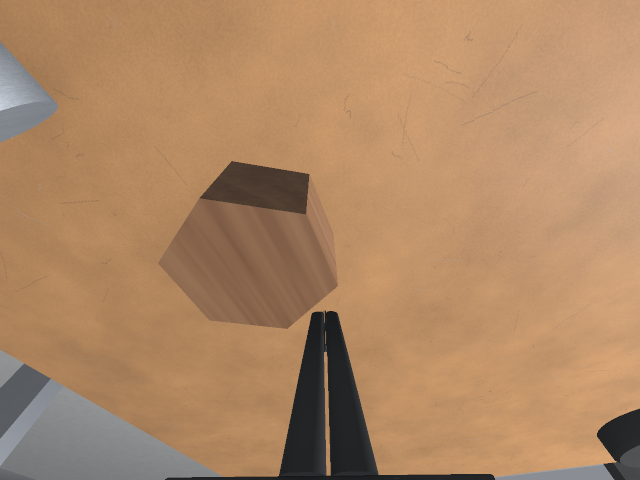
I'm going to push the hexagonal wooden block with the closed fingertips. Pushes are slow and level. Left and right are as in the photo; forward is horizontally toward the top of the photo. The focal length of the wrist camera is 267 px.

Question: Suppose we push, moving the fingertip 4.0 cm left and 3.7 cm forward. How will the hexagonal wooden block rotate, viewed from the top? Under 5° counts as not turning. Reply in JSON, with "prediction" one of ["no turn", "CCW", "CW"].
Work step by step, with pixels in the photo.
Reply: The push goes from [324, 313] to [241, 260].
In the photo, it goes mostly left.
The center of mass is at [259, 246]. Projected to the push's height, it's at [263, 235].
The push's line passes below the center of mass.
Pushing left, below the center of mass, turns it clockwise.
Answer: {"prediction": "CW"}

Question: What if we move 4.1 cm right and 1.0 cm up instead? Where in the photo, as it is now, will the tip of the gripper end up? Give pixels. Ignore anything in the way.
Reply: [403, 329]
